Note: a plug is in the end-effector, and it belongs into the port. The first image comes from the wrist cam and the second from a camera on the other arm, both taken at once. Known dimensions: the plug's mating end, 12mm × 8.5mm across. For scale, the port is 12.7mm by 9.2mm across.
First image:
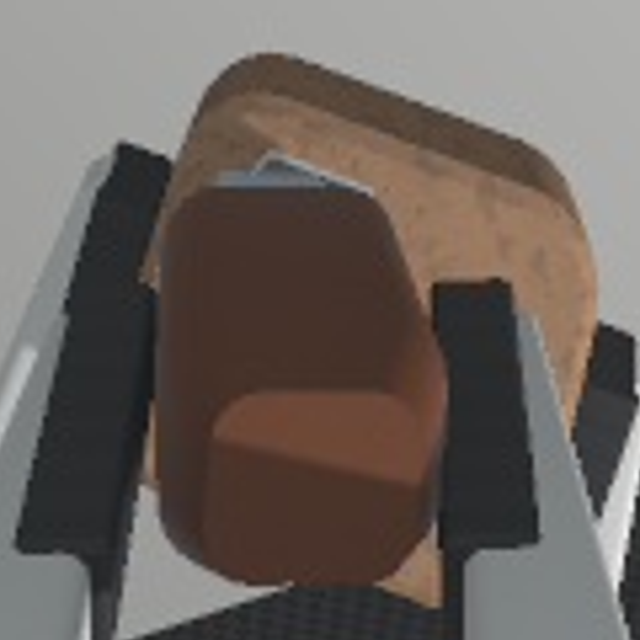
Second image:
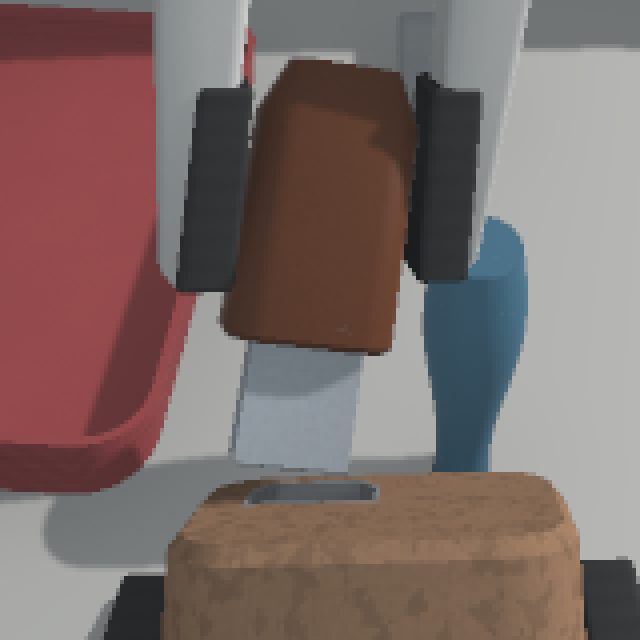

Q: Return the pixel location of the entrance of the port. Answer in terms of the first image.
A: (302, 233)

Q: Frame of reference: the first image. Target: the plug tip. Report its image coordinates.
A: (265, 228)

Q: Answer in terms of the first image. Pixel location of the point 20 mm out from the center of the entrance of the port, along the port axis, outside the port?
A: (289, 328)

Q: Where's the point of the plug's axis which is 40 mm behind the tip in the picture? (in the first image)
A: (313, 484)

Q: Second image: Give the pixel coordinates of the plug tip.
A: (284, 461)

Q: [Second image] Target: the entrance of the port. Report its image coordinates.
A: (314, 491)

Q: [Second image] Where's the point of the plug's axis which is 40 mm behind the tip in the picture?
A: (344, 69)

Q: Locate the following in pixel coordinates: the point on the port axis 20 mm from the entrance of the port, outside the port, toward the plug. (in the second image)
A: (317, 279)

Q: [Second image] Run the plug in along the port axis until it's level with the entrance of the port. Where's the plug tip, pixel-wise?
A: (284, 492)

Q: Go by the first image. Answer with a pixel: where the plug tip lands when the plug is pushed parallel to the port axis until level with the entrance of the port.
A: (268, 217)

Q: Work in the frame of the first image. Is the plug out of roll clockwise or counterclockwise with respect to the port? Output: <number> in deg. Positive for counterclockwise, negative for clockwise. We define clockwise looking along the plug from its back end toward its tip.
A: 14.5

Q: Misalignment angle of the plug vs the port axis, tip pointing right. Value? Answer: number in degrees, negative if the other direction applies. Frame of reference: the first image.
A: -8.6

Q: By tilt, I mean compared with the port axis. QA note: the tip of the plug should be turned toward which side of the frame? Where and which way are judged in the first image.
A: Right

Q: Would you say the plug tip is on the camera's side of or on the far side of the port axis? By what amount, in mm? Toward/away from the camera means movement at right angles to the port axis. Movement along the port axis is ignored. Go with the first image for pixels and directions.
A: Camera's side, 0.6 mm

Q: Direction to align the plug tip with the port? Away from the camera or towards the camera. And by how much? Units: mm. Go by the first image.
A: Away, 0.6 mm
